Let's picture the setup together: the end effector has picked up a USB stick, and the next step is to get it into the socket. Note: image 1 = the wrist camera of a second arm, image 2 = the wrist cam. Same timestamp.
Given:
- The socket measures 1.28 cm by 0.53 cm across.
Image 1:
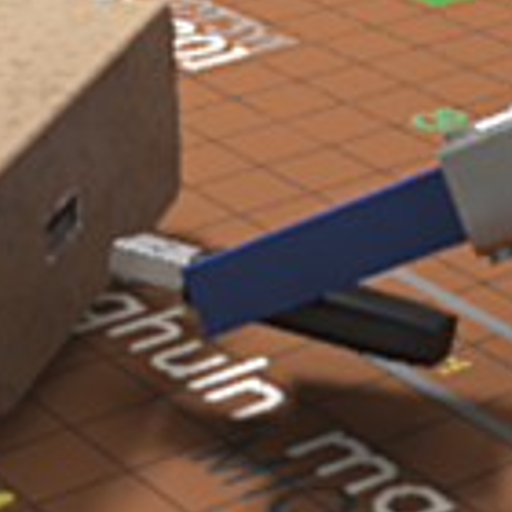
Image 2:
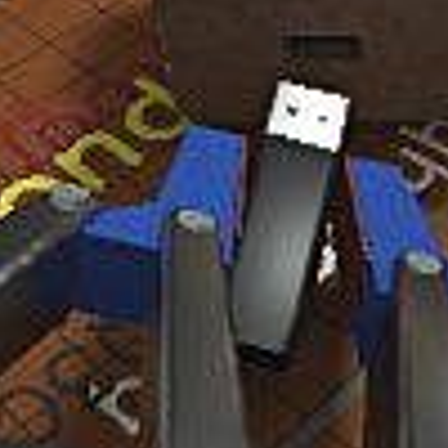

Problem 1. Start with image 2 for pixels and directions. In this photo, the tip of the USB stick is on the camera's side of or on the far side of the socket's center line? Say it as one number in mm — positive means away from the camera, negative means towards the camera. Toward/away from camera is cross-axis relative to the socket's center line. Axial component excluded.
3.0
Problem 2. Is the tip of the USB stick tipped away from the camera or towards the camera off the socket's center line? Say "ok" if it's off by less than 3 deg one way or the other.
towards
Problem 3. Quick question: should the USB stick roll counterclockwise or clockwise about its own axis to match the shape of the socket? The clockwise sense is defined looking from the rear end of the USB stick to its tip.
counterclockwise
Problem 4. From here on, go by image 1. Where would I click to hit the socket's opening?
[61, 224]
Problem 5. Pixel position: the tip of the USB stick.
[126, 252]
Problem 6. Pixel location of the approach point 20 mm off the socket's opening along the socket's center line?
[191, 237]
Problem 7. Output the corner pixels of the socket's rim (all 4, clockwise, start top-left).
[75, 190], [78, 223], [47, 258], [44, 225]
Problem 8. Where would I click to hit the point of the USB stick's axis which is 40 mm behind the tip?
[380, 324]
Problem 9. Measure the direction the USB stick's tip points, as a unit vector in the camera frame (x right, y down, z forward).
[-0.93, -0.29, 0.25]
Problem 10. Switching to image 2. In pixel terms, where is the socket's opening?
[324, 47]
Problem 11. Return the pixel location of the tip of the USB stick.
[311, 98]
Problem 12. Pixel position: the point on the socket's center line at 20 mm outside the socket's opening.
[315, 124]
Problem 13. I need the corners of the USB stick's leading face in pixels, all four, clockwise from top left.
[279, 80], [348, 99], [342, 115], [275, 96]
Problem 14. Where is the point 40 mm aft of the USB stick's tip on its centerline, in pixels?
[261, 298]
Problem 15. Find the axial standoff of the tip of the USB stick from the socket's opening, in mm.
10.4 mm
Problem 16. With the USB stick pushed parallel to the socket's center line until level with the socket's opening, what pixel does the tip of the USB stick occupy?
[316, 59]
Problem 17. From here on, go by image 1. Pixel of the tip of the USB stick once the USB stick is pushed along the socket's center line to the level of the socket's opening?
[59, 245]
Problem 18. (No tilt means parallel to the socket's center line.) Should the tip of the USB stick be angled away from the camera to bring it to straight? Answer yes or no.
no
